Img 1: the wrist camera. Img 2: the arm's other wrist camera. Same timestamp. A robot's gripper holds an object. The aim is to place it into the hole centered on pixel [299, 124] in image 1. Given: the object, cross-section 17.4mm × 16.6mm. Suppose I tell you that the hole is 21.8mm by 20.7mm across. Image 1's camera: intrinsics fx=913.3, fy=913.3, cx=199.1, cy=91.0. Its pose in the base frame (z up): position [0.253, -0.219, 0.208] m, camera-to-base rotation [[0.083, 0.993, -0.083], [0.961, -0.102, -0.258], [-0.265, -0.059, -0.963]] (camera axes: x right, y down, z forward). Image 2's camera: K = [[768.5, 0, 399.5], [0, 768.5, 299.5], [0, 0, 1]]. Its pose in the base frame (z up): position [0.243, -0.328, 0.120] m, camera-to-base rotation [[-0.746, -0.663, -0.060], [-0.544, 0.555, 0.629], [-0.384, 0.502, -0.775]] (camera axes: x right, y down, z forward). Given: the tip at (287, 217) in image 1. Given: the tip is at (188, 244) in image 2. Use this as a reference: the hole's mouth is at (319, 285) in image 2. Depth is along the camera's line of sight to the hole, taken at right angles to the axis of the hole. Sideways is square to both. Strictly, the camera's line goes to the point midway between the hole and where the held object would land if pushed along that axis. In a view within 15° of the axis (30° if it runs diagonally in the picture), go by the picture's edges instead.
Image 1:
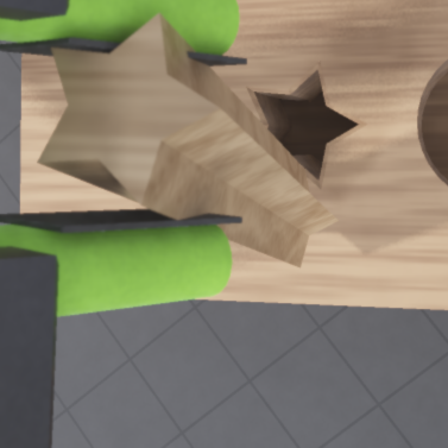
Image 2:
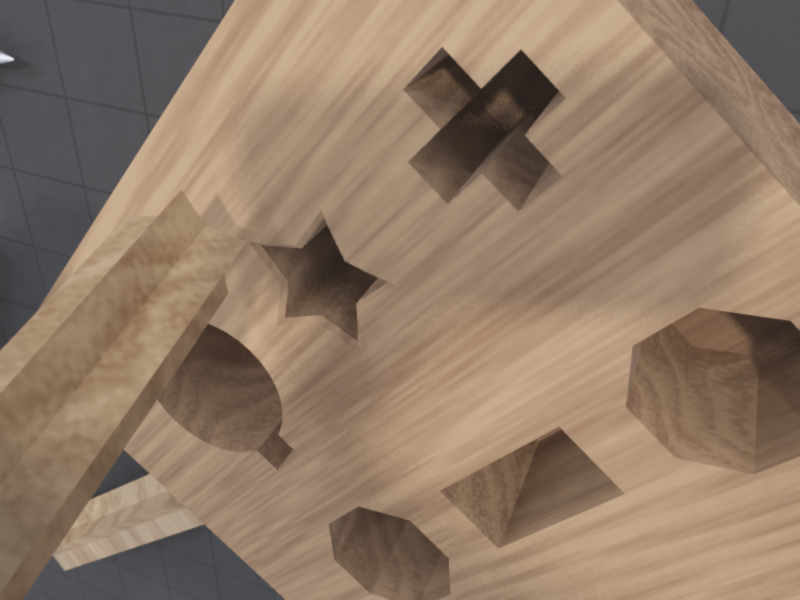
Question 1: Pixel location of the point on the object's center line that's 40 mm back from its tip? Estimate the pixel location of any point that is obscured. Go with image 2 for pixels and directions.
(8, 471)
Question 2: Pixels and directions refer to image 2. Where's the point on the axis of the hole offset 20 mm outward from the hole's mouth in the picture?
(250, 357)
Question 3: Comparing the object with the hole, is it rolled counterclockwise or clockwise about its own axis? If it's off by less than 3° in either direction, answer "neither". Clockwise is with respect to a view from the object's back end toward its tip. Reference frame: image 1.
neither
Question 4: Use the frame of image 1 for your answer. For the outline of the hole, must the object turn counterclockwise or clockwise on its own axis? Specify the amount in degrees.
Counterclockwise, 2°
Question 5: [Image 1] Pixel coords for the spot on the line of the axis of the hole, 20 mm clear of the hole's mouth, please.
(281, 122)
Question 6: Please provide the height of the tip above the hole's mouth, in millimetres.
13 mm
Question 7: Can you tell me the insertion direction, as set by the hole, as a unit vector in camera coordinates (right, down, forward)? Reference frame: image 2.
[0.38, -0.50, 0.78]
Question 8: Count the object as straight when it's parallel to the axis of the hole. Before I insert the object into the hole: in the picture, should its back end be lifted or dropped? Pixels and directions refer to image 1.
Dropped
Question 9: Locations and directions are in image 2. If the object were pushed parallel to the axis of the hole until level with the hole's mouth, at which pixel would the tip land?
(241, 205)
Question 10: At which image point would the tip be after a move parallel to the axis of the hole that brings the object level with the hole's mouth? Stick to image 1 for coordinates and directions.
(299, 212)
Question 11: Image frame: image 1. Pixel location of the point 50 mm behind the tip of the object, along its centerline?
(222, 174)
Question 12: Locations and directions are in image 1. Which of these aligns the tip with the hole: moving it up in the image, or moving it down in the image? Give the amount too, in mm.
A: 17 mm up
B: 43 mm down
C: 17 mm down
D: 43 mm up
A
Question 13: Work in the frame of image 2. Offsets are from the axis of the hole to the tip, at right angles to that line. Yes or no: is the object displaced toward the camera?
No
